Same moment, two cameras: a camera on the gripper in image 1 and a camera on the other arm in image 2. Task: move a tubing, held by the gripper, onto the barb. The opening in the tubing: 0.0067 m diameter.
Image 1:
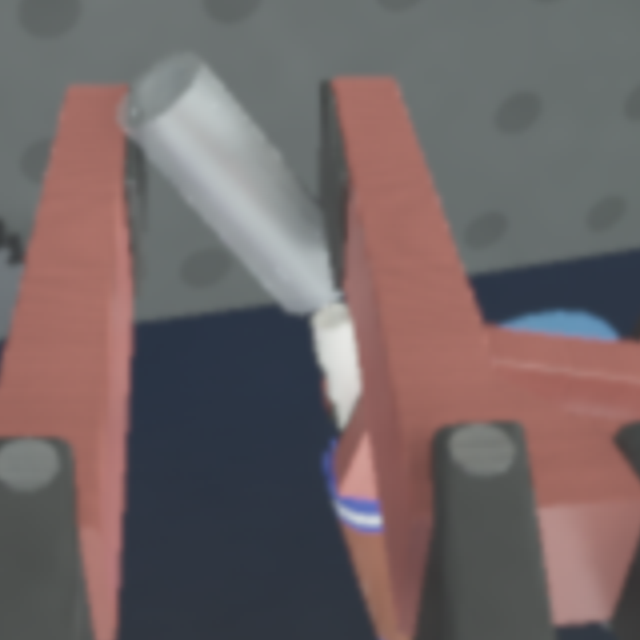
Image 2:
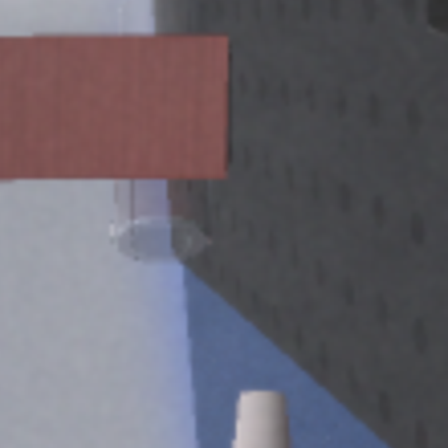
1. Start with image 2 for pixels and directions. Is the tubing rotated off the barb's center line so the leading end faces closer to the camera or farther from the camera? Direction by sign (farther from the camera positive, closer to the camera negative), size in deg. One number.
-19
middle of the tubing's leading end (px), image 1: [320, 277]
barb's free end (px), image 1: [332, 317]
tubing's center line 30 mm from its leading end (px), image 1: [164, 97]
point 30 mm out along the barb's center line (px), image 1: [277, 129]
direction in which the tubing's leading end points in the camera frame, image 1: [0.58, 0.65, 0.49]
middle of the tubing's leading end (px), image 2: [161, 242]
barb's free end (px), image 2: [262, 392]
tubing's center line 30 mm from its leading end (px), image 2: [161, 24]
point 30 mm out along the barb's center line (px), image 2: [262, 121]
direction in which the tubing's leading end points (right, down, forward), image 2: [0.03, 0.97, -0.26]
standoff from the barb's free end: 16.3 mm
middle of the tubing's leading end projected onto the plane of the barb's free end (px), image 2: [160, 392]
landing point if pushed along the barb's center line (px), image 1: [348, 375]
